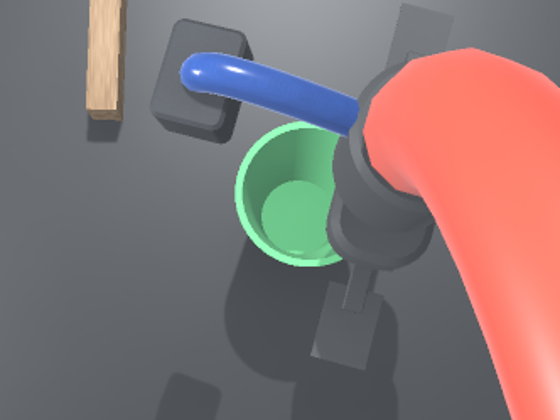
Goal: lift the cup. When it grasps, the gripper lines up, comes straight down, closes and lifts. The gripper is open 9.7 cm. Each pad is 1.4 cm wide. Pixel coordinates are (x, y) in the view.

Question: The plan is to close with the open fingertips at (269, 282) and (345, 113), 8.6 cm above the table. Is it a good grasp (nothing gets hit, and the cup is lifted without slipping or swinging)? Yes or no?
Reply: Yes
